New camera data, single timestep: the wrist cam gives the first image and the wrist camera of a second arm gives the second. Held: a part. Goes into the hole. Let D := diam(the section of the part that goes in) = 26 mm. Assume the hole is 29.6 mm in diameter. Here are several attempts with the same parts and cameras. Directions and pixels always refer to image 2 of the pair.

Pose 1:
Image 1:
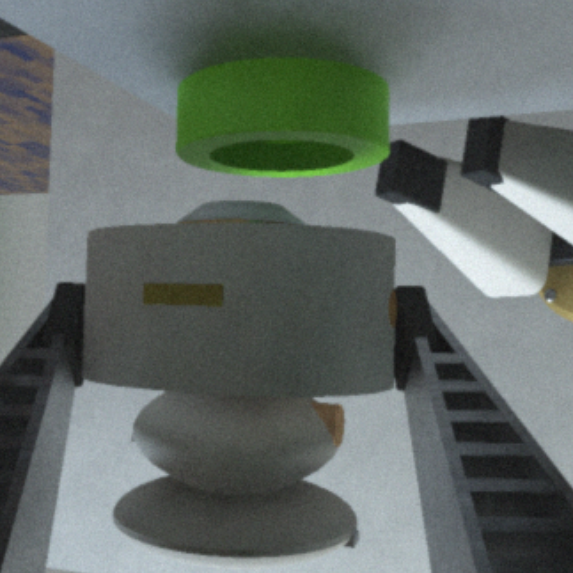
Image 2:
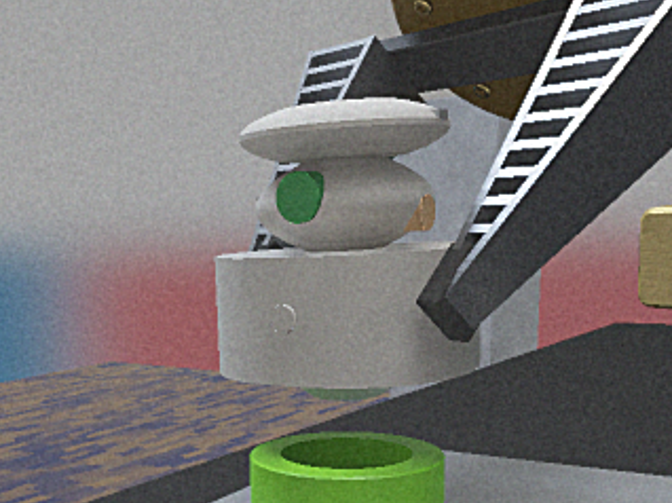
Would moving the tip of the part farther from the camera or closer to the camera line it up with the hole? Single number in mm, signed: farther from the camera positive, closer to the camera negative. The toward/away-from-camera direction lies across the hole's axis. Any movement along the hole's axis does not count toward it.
-10.6

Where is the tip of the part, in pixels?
x=347, y=394

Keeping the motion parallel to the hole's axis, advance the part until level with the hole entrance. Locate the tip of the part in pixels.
x=347, y=441

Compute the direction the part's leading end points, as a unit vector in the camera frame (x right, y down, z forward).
[0.06, 0.97, 0.22]

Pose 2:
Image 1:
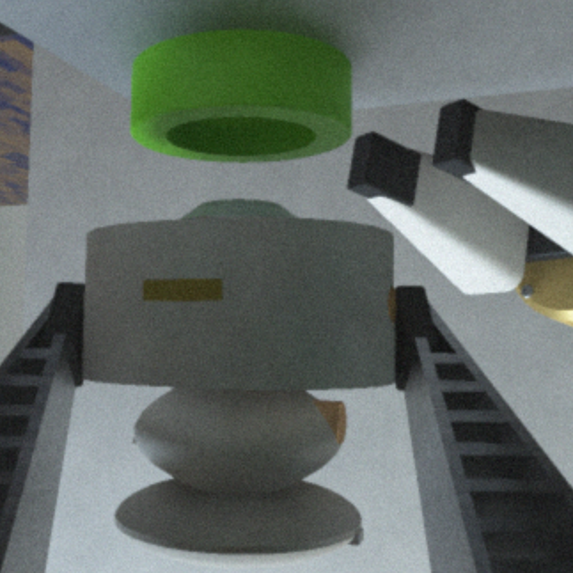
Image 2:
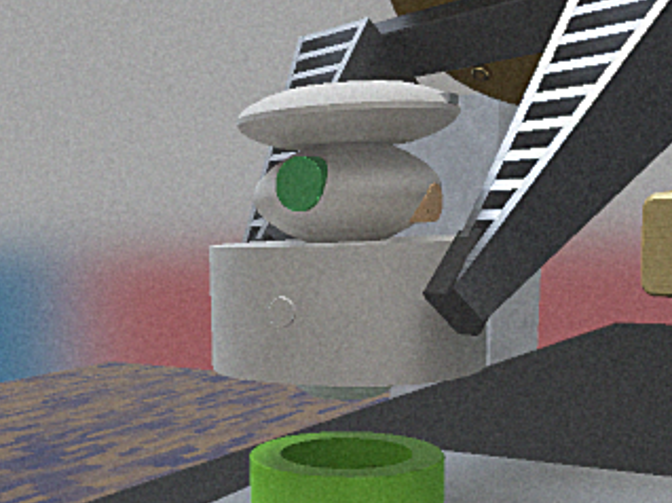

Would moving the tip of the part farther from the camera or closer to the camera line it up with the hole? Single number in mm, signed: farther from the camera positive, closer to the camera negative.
0.0

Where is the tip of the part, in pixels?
x=345, y=393

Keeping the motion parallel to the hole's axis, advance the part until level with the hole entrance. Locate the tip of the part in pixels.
x=345, y=452

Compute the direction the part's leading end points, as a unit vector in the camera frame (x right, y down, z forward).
[0.04, 0.97, 0.22]
